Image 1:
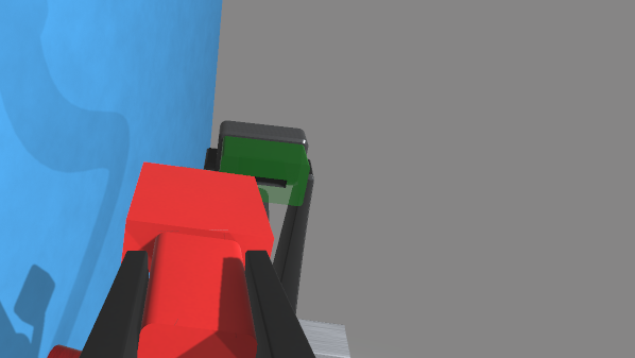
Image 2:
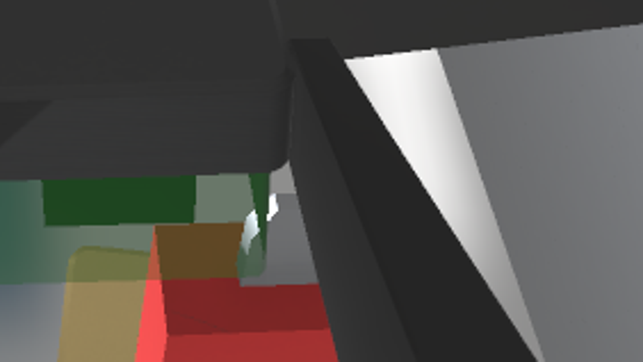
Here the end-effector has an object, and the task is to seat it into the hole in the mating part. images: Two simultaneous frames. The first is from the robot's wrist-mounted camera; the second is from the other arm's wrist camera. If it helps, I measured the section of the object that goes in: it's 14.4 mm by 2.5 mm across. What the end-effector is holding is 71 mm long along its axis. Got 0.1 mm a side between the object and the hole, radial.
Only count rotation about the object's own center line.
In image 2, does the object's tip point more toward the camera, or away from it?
toward
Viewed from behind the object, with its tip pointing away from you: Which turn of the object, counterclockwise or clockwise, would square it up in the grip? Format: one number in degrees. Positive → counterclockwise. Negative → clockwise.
8.5
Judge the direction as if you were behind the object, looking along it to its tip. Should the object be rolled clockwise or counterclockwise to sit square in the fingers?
counterclockwise
